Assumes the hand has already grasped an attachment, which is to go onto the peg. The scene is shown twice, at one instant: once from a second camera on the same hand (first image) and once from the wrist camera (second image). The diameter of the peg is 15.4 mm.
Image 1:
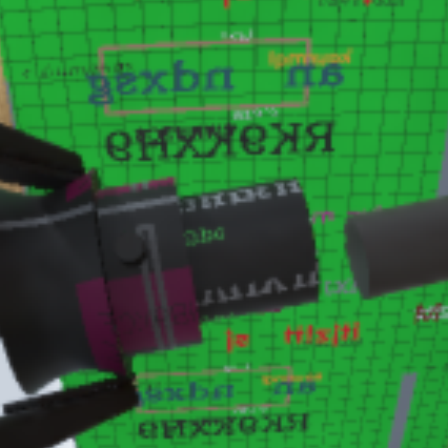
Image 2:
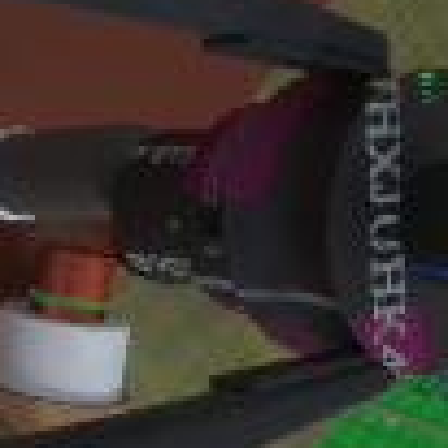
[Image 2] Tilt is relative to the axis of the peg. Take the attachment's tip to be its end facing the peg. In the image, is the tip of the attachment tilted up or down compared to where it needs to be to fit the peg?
up
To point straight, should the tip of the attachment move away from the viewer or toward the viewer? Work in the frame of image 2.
away
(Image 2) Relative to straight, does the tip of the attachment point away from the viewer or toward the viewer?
toward
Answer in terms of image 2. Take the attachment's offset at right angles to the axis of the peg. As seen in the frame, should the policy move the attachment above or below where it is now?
Above
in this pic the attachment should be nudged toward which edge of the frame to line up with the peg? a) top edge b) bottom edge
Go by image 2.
a
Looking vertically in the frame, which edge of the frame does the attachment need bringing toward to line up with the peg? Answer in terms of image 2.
The top edge
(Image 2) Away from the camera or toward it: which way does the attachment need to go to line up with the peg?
toward
